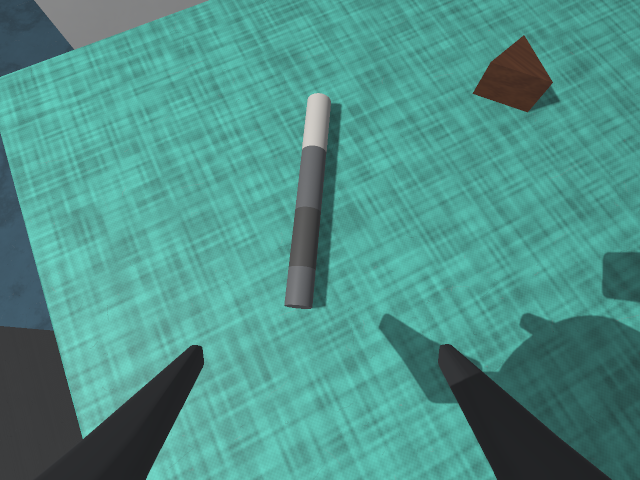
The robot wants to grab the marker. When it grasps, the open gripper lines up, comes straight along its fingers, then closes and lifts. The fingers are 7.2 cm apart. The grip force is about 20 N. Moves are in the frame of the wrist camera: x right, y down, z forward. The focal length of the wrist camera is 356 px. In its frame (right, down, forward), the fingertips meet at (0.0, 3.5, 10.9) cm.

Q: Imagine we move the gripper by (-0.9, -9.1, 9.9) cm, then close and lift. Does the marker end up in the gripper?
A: No.

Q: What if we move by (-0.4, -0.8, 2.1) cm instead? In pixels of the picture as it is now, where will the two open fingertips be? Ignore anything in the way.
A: (211, 315) and (408, 314)
